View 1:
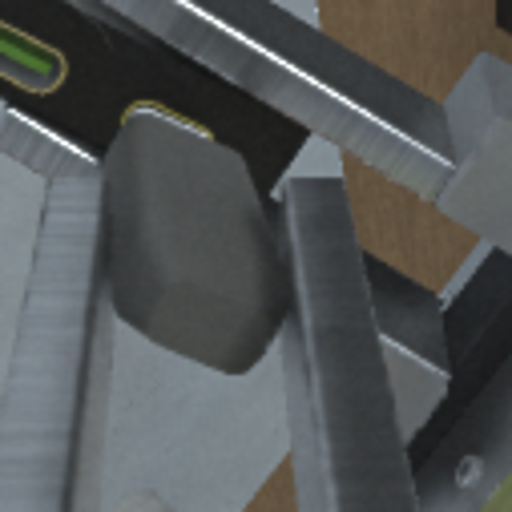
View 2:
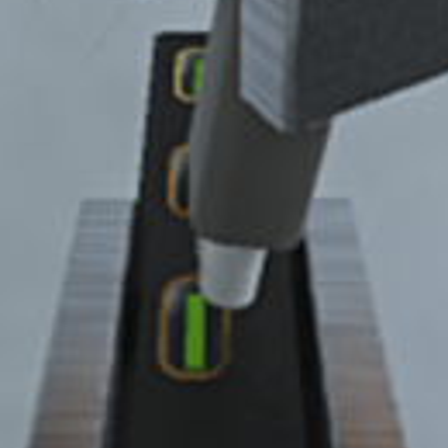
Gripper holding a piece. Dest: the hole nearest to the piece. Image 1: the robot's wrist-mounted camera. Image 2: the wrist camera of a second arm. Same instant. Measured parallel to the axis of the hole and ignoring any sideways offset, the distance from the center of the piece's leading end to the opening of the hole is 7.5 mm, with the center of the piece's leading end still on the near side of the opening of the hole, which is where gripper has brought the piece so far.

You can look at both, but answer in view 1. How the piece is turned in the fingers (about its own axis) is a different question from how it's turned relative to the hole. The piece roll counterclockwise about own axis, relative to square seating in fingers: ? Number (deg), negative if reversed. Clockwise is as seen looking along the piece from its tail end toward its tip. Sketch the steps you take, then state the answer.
Across its tip, its midline runs from [127, 119] to [207, 155]
Square in the fingers, that would run from [122, 139] to [212, 135]
So it's rolled about 28° clockwise
Final answer: -28
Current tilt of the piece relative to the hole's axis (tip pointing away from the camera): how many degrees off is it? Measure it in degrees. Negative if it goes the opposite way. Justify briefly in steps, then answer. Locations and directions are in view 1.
If it were straight, the piece would be seen about 30° from end-on
It's seen about 22° from end-on
Its tail end leans 30 - 22 = 8° toward the camera, so its tip points away from the camera
Final answer: 8
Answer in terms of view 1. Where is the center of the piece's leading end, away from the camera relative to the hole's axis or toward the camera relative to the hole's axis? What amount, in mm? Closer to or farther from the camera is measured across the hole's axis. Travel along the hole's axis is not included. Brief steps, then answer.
View 1: tip at [167, 137], hole at [167, 135]
View 2: tip at [224, 263], hole at [194, 325]
Let g be the gap along the axis, d the offset away from view 1's camera, and s the offset to the right in view 1
s ≈ 0.0 mm
In view 1 it looks 0.3 mm out along the axis: 0.49 g + 0.87 d = 0.3
In view 2 it looks 6.5 mm out along the axis: 0.69 g - 0.32 d - 0.65 s = 6.5
Solving: g = 7.6 mm, d = -3.9 mm
Final answer: toward, 3.9 mm
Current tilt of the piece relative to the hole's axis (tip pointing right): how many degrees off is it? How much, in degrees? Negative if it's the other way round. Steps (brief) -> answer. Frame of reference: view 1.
Tip at [167, 137]
50 mm back along its center line: [207, 318]
If it were straight, that would be at [159, 375]
The difference has a component of 45.8 px right
At about 9.42 px/mm, that's 45.8 / 9.42 = 4.9 mm
Its tail end leans asin(4.9 / 50) = 6° that way, so its tip points left
Final answer: -6
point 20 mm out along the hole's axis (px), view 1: [165, 209]
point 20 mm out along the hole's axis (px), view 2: [193, 186]
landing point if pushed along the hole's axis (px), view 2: [224, 312]
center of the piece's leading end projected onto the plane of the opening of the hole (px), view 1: [168, 112]
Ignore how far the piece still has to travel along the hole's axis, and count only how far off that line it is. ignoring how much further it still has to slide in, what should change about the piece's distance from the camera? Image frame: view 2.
make it closer
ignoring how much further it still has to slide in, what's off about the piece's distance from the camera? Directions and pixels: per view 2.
it's too far
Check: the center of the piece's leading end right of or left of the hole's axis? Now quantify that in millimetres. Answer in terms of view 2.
right, 3.5 mm
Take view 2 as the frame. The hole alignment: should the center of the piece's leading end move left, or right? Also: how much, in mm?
left, 3.5 mm
